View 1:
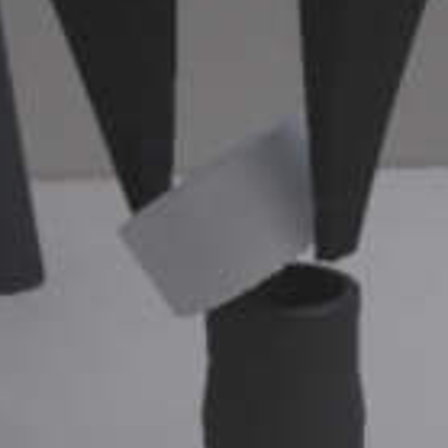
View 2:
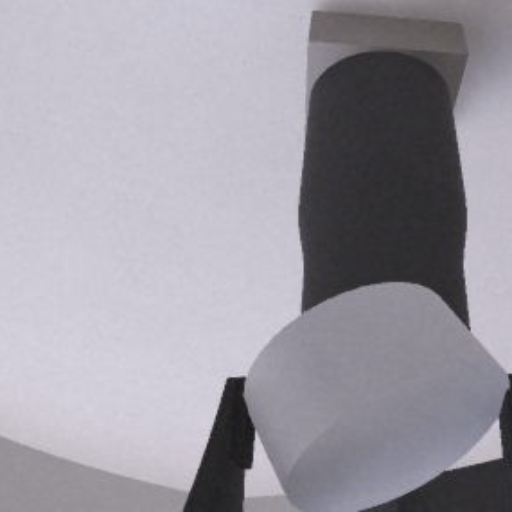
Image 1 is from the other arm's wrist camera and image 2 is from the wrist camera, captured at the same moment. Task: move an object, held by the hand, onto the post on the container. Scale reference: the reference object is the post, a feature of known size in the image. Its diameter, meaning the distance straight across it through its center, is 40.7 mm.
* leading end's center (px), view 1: (258,259)
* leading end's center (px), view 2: (351,366)
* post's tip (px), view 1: (282,284)

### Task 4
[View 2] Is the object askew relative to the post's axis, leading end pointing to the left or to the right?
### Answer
left

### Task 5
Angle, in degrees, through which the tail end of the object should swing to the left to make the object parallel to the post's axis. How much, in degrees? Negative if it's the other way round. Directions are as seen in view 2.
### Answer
+27

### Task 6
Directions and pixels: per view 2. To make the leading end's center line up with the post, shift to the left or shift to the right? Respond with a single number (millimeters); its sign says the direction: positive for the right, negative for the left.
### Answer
+7

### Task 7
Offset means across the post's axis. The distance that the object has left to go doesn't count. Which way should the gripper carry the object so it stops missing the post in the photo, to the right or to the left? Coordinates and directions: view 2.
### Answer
It should carry it to the right.
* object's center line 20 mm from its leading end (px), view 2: (400,441)
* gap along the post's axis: 12 mm
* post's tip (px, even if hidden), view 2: (385,344)

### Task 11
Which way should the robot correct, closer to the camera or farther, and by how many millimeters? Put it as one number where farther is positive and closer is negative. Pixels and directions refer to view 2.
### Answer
+18 mm

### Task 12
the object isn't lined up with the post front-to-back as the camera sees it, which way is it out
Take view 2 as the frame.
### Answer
forward, toward the camera
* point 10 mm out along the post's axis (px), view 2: (385,383)

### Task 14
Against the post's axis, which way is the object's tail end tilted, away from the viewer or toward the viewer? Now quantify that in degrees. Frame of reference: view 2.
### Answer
toward, 17°
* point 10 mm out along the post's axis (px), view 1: (281,245)
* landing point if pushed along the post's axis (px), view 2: (352,313)
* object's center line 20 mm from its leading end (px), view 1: (207,179)
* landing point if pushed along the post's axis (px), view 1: (259,311)

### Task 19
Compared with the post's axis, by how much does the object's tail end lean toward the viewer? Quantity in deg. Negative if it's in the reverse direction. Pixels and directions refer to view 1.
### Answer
-5

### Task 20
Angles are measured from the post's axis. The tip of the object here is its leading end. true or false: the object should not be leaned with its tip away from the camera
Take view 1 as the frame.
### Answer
false

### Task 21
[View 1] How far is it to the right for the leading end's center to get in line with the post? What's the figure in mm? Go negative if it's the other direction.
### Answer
+6

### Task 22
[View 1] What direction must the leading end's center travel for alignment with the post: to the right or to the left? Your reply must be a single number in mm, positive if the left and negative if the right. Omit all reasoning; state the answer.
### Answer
-6
